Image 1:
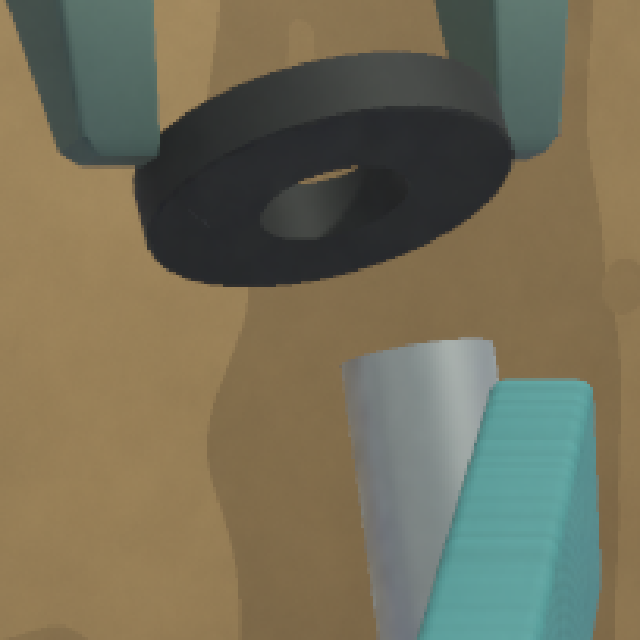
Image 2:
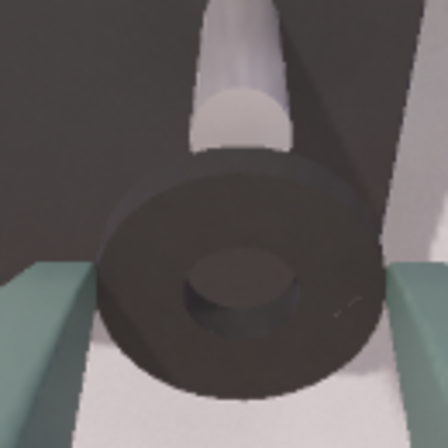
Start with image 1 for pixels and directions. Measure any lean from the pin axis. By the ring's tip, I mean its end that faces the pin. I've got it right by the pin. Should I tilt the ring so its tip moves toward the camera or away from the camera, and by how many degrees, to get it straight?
Tip away from the camera, 13°
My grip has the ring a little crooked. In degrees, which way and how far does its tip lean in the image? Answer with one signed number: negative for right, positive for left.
-8°
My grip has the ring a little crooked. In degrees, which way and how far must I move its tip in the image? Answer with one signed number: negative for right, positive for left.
8°
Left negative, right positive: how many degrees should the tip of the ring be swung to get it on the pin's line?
-8°
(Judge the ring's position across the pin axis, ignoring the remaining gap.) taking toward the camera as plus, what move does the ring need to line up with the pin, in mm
+9 mm
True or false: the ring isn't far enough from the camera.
False
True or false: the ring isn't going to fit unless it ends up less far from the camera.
True
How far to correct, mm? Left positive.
-5 mm
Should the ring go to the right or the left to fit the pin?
It should go to the right.
